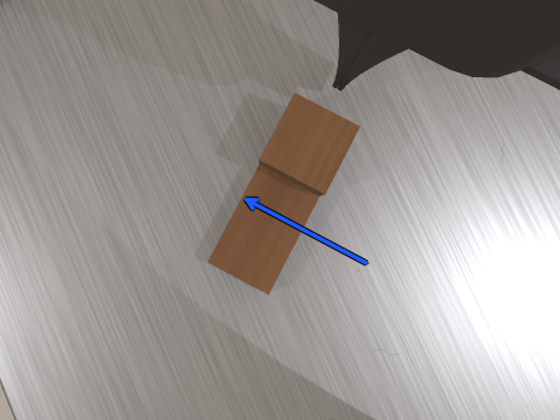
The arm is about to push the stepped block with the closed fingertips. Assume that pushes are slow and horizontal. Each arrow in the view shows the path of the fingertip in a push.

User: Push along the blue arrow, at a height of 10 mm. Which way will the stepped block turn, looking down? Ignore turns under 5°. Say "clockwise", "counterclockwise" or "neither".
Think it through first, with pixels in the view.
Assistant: The push goes from (365, 262) to (246, 199).
In the view, it goes mostly left.
The center of mass is at (290, 177).
The push's line passes below the center of mass.
Pushing left, below the center of mass, turns it clockwise.
Answer: clockwise
